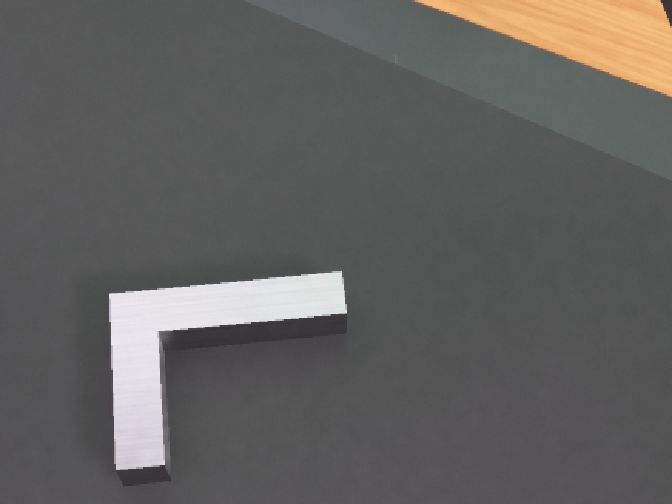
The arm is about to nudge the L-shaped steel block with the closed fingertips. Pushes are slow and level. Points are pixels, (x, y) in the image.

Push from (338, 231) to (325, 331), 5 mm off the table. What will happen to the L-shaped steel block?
It slides, and turns clockwise by about 25° (seen from above).
